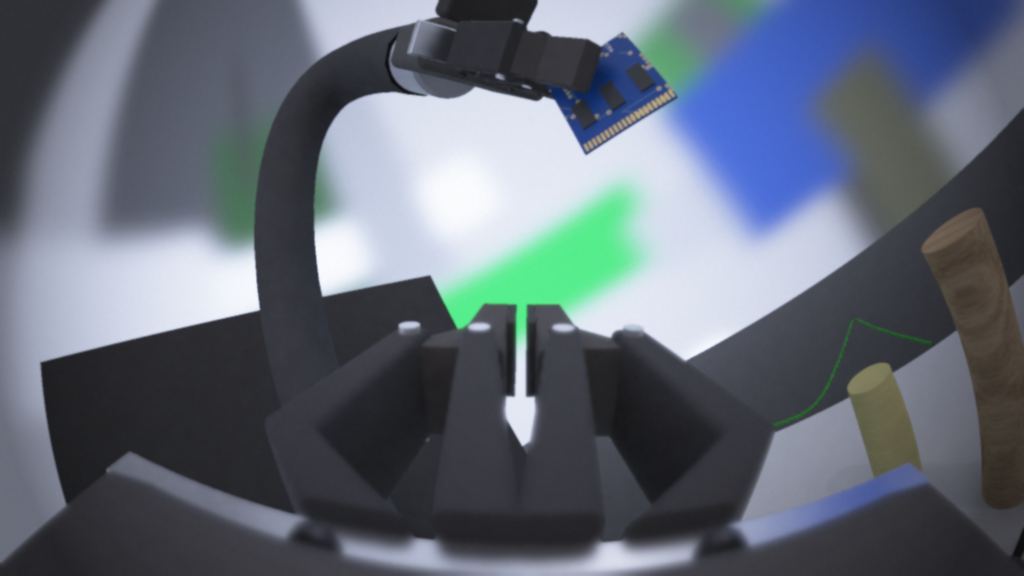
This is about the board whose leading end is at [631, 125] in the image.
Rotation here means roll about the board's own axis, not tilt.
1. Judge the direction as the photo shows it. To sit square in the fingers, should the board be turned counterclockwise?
Yes

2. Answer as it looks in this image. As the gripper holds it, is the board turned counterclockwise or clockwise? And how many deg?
19 degrees clockwise
